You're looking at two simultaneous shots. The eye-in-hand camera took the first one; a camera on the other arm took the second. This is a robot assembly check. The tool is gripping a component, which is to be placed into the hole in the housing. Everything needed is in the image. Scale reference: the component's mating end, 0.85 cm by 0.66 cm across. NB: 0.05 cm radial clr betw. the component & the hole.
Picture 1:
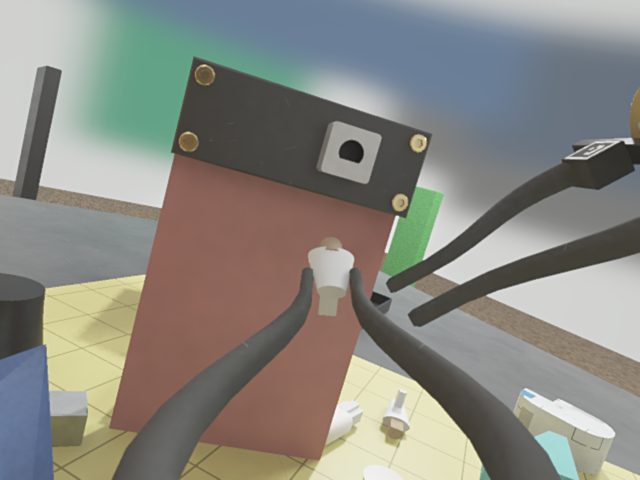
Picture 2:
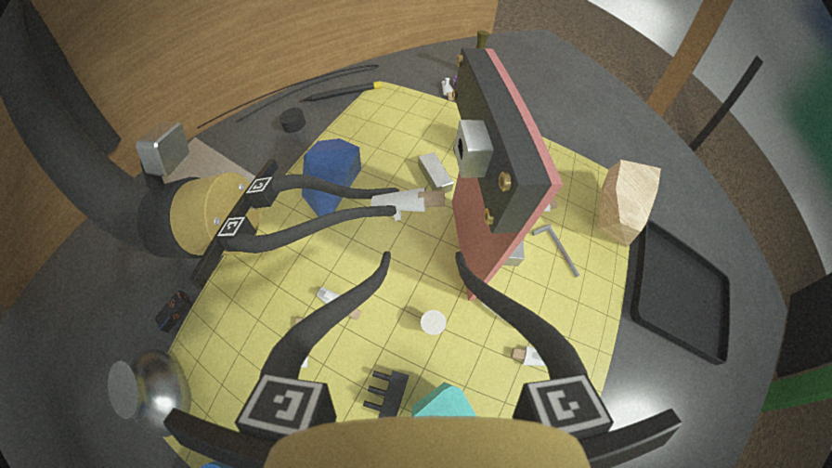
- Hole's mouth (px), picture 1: (351, 153)
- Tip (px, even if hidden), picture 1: (330, 247)
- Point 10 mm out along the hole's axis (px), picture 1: (358, 153)
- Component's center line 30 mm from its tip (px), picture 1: (331, 280)
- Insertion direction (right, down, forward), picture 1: [-0.17, -0.18, 0.97]
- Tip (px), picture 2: (444, 198)
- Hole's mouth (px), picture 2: (460, 149)
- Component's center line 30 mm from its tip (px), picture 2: (388, 201)
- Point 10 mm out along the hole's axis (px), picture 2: (437, 149)
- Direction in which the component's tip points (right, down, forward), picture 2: [0.99, -0.03, -0.16]
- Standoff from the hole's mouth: 0.0033 m
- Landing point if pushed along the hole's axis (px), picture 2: (450, 198)
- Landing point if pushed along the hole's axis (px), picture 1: (329, 245)
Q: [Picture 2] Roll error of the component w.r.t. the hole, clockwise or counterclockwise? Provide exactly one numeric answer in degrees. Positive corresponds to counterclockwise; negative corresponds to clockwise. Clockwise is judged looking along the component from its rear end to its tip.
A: +11
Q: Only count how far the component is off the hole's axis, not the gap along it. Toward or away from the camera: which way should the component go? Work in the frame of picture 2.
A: Toward the camera
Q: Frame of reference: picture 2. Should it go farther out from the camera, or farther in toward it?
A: Farther in toward the camera, 26.5 mm.
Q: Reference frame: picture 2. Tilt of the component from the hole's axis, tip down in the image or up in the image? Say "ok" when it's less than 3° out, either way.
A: ok
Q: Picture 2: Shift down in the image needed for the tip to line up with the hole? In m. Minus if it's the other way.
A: -0.0228
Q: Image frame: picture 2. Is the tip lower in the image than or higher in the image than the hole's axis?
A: Lower
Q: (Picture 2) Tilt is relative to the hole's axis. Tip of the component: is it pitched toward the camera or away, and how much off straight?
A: Toward, 13°
